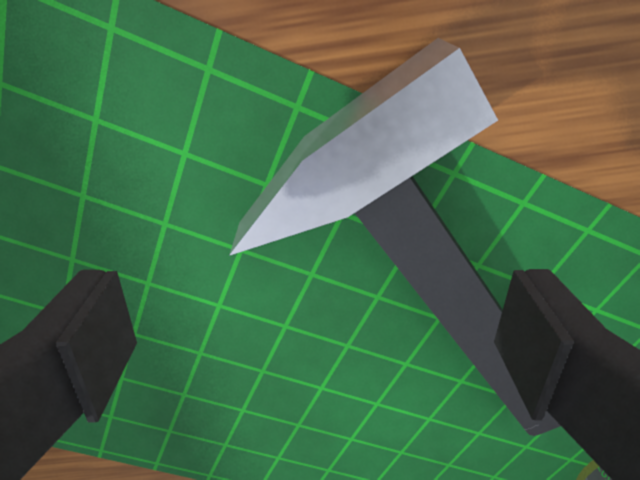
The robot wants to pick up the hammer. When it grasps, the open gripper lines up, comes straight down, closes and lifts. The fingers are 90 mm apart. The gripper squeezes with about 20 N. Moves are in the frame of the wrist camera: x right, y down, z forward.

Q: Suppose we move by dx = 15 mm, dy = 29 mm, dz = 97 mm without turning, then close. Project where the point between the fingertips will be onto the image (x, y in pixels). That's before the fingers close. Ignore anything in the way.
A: (349, 339)

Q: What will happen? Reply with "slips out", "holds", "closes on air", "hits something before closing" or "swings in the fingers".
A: hits something before closing
